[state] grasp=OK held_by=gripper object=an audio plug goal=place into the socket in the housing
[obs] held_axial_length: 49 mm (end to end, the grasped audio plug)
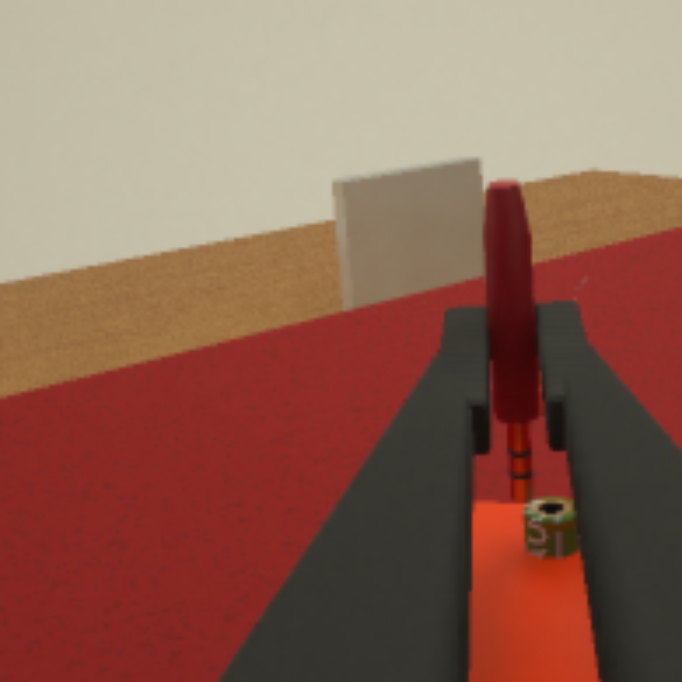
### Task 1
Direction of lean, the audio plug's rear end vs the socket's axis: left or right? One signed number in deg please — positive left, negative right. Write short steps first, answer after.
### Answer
Tip at (522, 499)
30 mm back along its center line: (511, 312)
If it were straight, that would be at (510, 308)
The difference has a component of 0.3 px right
At about 6.84 px/mm, that's 0.3 / 6.84 = 0.0 mm
Its rear end leans asin(0.0 / 30) = 0° that way
=> 0
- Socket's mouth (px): (551, 508)
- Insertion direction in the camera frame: [0.07, 0.98, 0.16]
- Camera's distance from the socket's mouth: 17.5 cm
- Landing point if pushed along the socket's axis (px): (523, 509)
